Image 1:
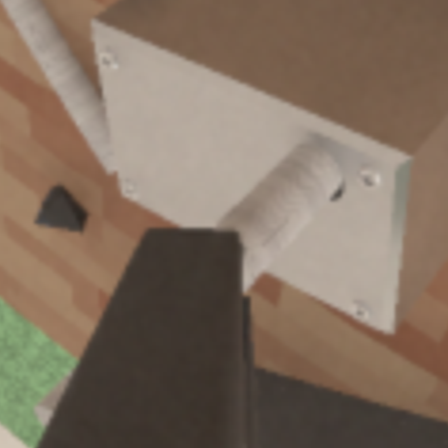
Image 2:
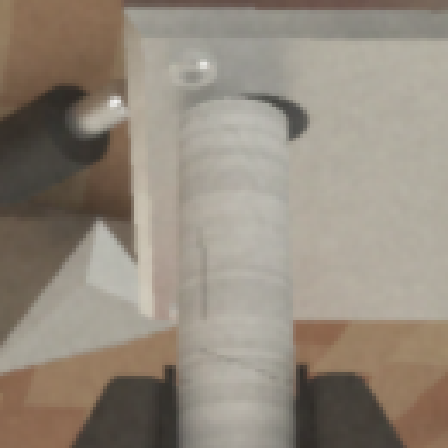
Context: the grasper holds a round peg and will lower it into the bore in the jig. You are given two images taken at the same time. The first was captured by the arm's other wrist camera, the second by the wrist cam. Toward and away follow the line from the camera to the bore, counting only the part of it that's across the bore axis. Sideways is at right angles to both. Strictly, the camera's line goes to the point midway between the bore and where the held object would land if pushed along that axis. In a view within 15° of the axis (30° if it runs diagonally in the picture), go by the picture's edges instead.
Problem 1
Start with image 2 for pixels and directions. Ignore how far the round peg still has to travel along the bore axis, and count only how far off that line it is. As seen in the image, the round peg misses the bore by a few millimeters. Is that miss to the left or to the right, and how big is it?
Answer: To the left, 2 mm
